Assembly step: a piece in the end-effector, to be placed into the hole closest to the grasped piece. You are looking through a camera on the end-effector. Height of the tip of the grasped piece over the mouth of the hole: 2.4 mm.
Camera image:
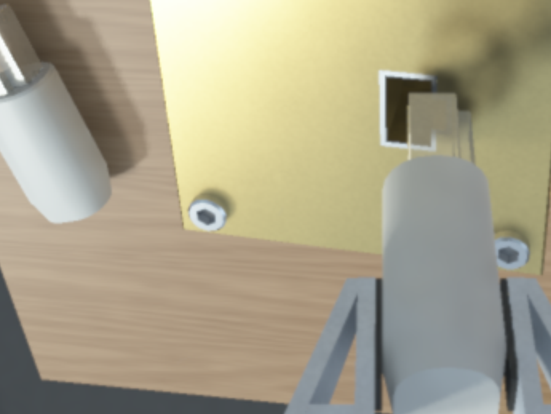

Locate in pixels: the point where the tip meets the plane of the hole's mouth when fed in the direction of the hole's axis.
x=433, y=113
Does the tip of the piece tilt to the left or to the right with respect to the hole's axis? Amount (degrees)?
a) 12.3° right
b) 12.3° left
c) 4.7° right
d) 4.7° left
b
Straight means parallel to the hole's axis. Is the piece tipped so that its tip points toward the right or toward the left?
Its tip points toward the left.
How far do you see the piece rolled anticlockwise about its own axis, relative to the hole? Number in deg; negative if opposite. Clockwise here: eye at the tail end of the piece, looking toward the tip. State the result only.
-1.3
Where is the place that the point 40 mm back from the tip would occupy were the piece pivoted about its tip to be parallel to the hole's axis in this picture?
x=374, y=327
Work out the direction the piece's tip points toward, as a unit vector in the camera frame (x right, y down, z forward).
[0.00, -0.62, 0.79]
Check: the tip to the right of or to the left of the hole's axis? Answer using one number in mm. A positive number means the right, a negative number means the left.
4
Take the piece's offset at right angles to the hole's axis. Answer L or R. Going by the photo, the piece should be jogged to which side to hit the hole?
L
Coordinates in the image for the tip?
x=431, y=122
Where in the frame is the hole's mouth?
x=408, y=111
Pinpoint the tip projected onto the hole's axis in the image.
x=405, y=121
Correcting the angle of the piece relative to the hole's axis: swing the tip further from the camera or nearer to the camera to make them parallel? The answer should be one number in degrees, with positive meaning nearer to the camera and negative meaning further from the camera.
-4.0
